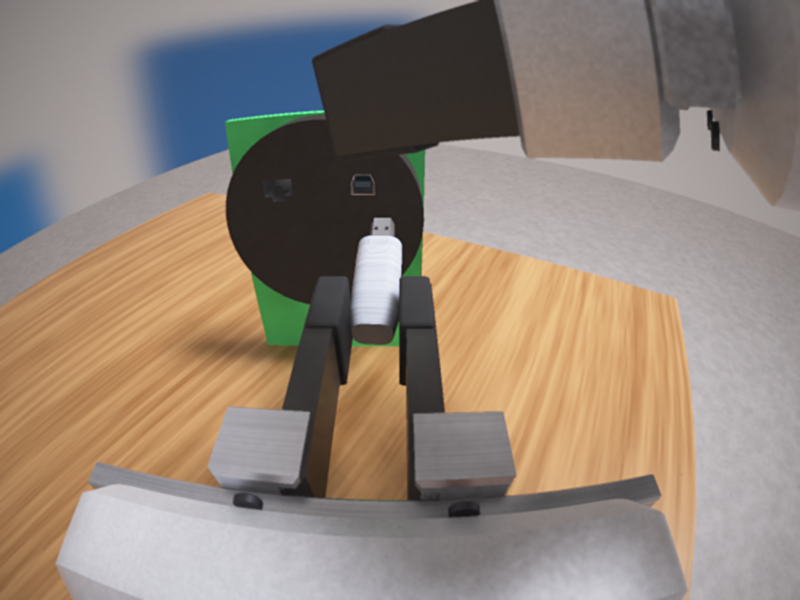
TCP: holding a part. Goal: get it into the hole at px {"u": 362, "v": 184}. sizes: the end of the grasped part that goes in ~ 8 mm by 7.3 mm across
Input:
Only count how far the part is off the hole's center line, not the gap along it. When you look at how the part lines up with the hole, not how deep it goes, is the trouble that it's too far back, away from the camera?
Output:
Yes

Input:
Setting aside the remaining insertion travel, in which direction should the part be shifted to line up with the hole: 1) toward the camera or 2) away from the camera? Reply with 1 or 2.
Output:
1

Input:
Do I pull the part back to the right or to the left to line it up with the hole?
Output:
left

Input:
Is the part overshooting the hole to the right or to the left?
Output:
right

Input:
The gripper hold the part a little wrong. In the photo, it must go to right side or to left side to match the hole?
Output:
Left side

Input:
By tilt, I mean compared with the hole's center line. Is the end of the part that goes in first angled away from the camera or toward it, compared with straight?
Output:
toward

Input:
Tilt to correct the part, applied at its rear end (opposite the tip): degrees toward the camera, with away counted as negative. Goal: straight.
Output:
17°

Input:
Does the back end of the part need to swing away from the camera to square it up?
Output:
No
